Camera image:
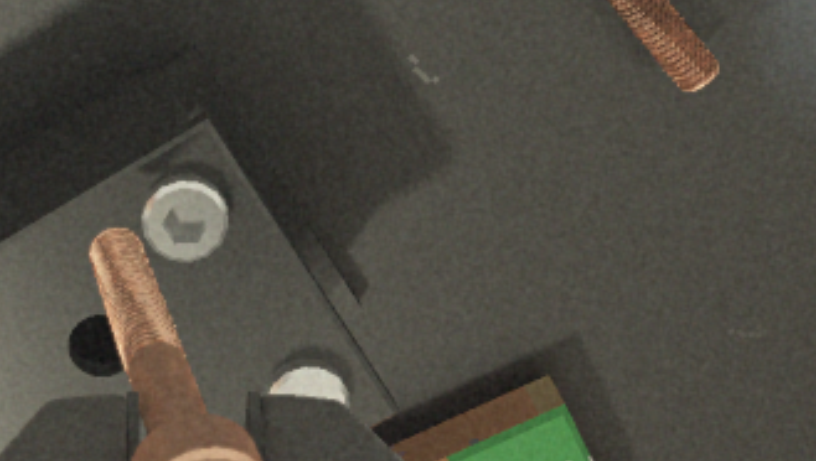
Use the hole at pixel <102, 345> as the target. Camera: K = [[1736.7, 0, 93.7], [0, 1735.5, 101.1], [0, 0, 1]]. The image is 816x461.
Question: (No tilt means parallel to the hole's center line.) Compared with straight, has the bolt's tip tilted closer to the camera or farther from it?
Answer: Closer to the camera.
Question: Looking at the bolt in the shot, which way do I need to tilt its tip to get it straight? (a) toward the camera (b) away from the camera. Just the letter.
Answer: b
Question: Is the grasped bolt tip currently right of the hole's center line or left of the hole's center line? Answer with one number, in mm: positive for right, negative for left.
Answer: 1.1
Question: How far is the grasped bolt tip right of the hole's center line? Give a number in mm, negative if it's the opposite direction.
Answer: 1.1
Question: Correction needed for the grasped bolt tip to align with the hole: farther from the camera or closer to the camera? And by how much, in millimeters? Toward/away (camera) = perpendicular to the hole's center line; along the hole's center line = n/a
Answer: Farther, 11.1 mm
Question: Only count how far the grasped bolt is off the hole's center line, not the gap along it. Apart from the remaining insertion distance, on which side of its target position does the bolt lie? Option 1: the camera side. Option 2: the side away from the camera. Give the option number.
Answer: 1
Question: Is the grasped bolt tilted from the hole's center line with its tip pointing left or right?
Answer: Left
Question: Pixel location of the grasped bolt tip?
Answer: (115, 250)
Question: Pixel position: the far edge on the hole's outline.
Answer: (102, 377)
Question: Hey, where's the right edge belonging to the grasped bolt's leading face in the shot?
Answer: (142, 248)
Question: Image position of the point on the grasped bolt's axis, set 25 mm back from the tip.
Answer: (182, 439)
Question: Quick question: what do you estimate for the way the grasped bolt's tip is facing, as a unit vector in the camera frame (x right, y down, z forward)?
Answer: [-0.15, -0.37, 0.92]
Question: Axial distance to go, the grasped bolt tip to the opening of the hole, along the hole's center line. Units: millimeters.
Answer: 7.5 mm
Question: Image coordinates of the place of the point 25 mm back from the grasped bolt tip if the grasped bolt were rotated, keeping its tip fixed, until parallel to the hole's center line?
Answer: (120, 413)
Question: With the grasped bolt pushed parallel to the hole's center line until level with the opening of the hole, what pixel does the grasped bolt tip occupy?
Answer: (114, 213)
